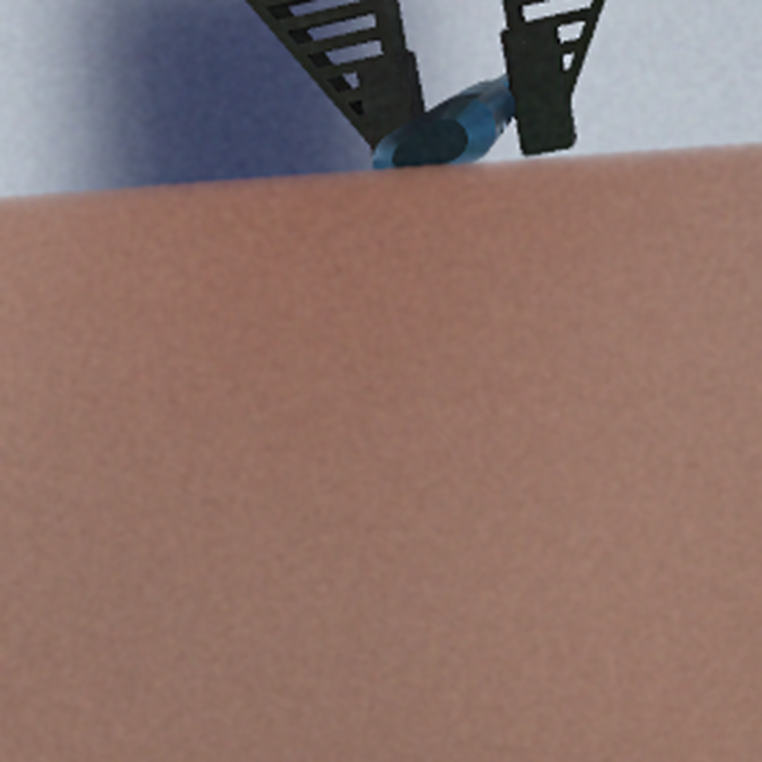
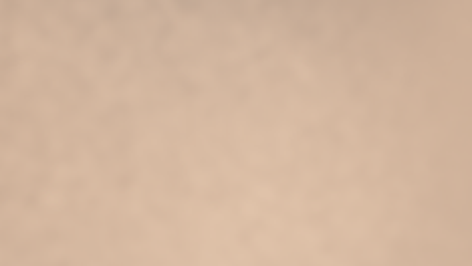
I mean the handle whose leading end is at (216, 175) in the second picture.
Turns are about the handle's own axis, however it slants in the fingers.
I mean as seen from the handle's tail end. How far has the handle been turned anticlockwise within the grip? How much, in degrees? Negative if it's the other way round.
-19
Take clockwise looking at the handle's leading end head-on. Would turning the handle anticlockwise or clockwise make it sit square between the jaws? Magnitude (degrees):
Clockwise, 19°
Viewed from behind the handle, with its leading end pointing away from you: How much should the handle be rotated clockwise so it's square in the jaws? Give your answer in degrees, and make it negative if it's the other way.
-19
